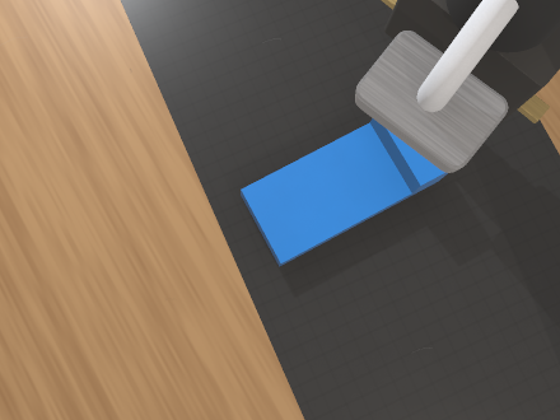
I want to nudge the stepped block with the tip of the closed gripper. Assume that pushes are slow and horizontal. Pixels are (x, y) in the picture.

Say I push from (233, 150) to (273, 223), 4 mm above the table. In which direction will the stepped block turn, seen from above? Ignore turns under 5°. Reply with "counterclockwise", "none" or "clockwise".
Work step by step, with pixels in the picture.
In the picture, it goes mostly down.
The center of mass is at (356, 176).
The push's line passes left of the center of mass.
Pushing down, left of the center of mass, turns it counterclockwise.
Answer: counterclockwise
